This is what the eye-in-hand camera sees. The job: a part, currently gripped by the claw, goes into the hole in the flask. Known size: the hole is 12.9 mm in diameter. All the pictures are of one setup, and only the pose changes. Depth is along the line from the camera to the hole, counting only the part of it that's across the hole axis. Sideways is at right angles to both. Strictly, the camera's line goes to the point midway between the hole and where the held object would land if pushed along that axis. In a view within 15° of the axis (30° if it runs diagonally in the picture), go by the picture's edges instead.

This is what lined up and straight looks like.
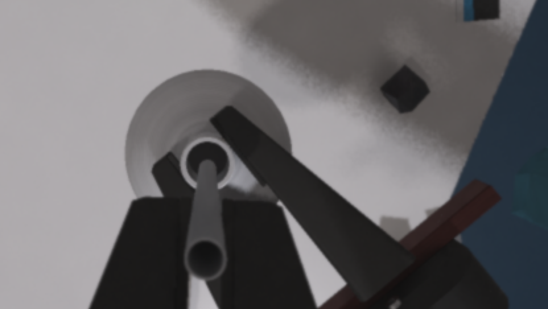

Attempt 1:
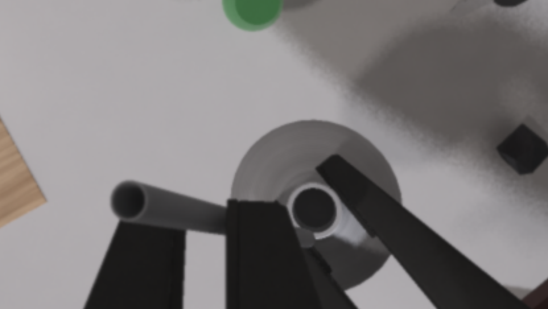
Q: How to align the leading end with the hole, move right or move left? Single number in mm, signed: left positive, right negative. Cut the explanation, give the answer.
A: -2

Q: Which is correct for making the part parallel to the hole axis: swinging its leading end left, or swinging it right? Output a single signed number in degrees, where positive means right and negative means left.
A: -8

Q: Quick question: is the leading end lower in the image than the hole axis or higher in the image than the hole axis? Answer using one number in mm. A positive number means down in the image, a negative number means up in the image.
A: 6

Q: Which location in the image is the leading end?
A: (306, 238)

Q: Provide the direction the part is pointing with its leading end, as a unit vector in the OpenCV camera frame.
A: [0.32, 0.30, 0.90]

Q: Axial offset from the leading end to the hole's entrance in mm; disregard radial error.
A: Hard to tell from nearly end-on: roughly 8 to 34 mm. A look from the side would settle it.

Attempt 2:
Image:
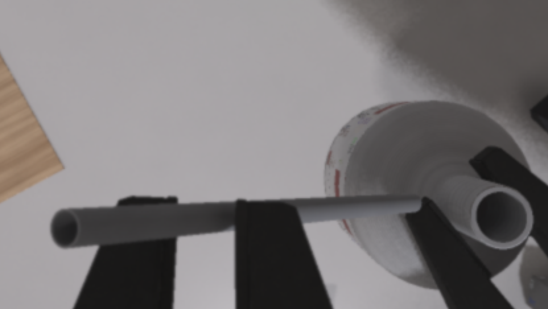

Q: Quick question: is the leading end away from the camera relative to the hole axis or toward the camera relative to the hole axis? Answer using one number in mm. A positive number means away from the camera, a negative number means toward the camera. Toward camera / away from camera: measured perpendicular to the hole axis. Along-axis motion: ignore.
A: -25

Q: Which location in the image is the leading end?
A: (412, 202)

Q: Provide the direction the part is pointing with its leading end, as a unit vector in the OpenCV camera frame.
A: [0.56, 0.18, 0.81]

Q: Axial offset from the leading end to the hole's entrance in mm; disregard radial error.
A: 11 mm

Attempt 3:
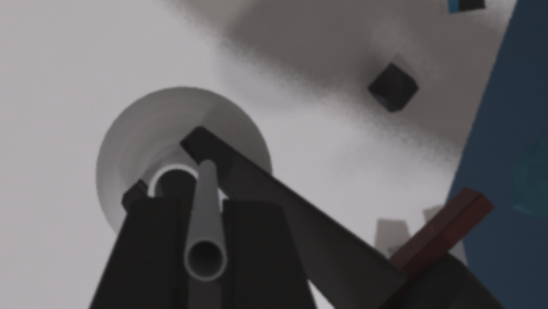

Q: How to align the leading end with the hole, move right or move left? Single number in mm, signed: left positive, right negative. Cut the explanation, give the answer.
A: 8

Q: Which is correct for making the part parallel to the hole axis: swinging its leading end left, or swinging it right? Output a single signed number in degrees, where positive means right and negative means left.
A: 0

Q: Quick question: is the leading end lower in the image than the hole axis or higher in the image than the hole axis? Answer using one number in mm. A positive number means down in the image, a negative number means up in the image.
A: -7

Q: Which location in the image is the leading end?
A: (207, 168)

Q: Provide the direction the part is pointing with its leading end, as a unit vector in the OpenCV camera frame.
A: [0.07, 0.13, 0.99]

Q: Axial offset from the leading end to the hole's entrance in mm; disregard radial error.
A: Hard to tell from nearly end-on: roughly 0 to 10 mm. A look from the side would settle it.

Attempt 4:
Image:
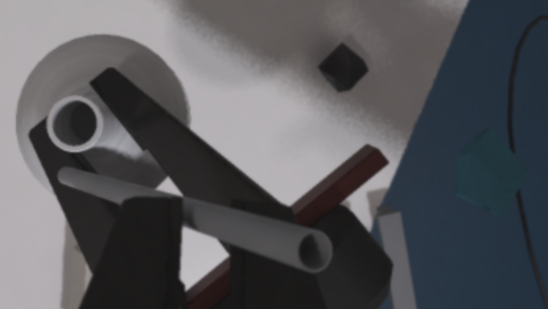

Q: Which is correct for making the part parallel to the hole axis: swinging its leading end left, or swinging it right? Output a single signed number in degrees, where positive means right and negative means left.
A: 22

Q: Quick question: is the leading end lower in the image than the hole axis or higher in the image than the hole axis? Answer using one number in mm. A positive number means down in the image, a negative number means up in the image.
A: 13

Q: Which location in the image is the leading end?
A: (66, 175)

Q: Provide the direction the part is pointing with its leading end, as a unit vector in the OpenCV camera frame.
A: [-0.31, 0.14, 0.94]

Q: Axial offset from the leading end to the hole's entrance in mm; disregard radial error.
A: Hard to tell from nearly end-on: roughly 0 to 20 mm. A look from the side would settle it.

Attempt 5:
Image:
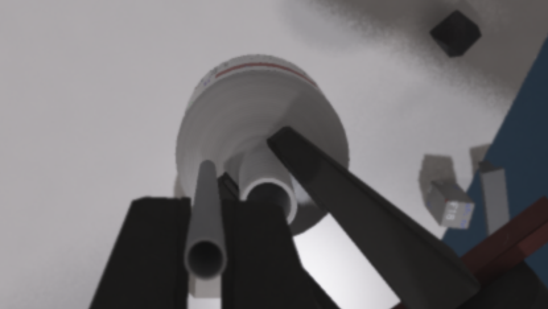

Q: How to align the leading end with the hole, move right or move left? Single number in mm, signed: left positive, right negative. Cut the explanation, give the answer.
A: -16

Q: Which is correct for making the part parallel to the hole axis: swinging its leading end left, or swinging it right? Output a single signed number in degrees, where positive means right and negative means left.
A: 2

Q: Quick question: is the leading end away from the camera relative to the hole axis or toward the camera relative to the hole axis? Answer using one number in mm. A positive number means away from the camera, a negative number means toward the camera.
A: -13

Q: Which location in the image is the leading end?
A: (207, 168)

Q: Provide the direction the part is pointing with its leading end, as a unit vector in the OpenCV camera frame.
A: [0.07, 0.13, 0.99]

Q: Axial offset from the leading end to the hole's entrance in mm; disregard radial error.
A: 10 mm

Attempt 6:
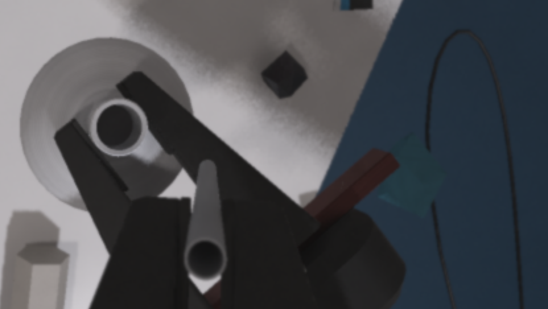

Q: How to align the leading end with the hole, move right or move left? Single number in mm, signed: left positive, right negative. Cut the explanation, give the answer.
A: 23

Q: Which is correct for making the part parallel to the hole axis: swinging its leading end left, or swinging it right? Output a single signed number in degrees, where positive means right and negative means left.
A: -10

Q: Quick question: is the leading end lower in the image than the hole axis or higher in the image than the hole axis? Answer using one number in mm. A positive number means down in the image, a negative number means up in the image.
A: 11

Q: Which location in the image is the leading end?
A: (207, 168)

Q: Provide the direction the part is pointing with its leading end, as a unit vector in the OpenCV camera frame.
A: [0.07, 0.13, 0.99]

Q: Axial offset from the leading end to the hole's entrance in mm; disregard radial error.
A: Hard to tell from nearly end-on: roughly 0 to 16 mm. A look from the side would settle it.
